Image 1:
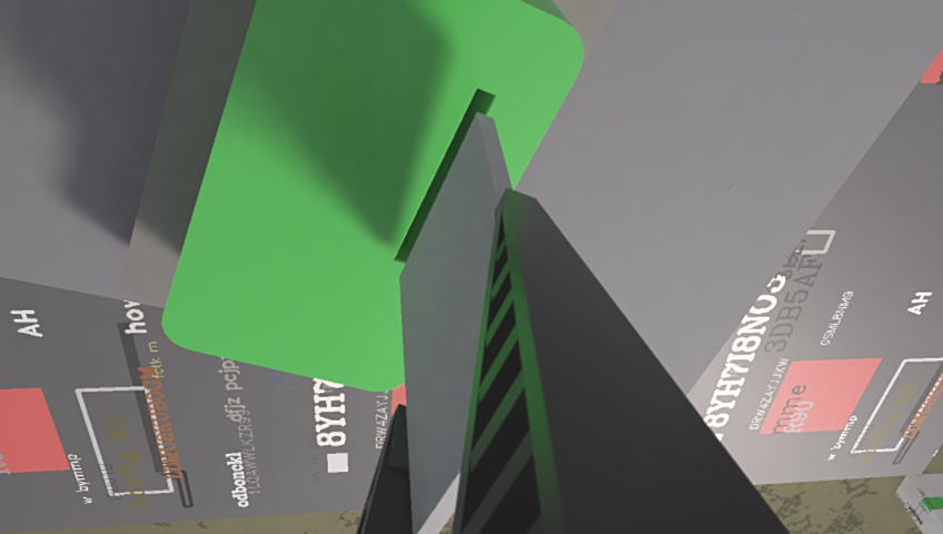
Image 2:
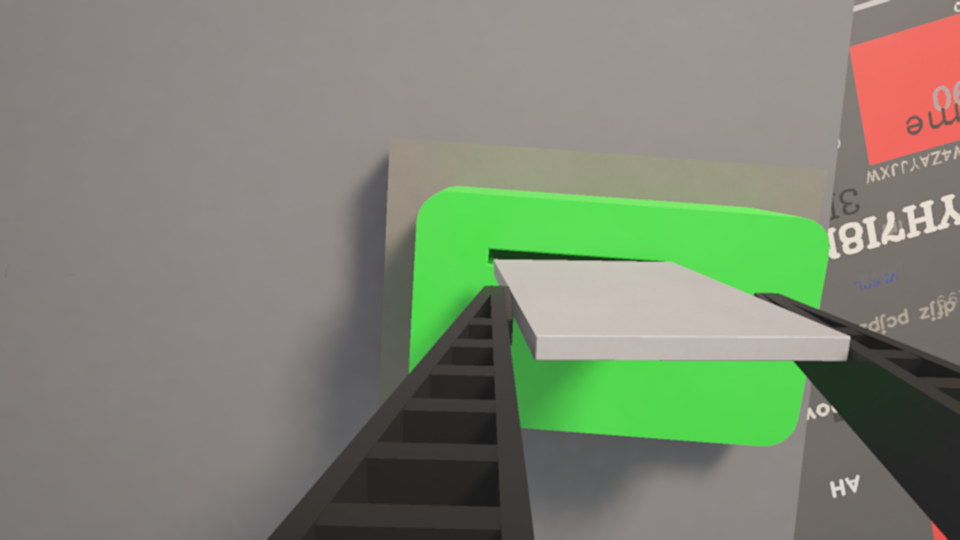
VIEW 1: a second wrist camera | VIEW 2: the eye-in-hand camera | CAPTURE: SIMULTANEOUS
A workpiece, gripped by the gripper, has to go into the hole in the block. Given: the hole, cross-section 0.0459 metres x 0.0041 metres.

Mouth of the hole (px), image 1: (441, 182)
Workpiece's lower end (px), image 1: (442, 203)
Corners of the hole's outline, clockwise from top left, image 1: (477, 88), (494, 95), (410, 264), (394, 259)
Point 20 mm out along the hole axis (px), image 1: (451, 231)
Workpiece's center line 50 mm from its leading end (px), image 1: (467, 381)
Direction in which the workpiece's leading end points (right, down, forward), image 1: [-0.11, -0.65, 0.75]
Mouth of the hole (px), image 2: (574, 263)
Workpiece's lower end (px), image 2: (583, 268)
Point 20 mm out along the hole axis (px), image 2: (587, 278)
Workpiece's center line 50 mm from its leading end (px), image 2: (655, 320)
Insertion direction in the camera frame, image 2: [0.02, -0.19, 0.98]
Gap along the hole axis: 0.007 m
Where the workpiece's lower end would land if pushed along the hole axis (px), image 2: (579, 263)
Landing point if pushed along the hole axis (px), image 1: (439, 187)
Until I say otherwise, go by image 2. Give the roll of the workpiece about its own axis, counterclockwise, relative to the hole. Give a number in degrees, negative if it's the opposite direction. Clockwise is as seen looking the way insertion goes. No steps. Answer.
3
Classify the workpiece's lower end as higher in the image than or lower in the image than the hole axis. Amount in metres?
0.000 m
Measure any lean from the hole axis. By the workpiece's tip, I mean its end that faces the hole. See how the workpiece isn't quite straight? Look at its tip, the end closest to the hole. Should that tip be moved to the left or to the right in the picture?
Right
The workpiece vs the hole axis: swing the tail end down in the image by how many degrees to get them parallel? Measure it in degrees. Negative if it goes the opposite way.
0
